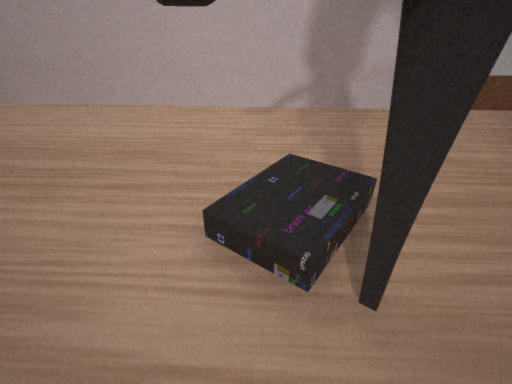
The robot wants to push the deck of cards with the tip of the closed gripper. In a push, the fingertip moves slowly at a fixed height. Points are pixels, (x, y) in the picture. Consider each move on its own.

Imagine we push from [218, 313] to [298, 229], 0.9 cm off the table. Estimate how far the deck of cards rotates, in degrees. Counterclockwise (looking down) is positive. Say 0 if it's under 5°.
8

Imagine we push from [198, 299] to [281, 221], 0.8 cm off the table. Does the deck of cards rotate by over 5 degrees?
No.

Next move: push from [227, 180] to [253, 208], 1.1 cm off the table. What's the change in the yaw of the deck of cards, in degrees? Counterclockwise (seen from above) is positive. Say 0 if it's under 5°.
16

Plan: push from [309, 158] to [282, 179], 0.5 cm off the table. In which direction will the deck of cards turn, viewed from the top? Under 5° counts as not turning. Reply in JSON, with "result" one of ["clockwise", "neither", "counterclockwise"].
{"result": "counterclockwise"}

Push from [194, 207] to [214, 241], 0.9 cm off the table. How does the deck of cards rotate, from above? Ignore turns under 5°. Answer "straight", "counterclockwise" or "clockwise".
counterclockwise

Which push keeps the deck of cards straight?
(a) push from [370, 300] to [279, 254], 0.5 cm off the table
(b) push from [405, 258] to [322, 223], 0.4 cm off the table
(b)
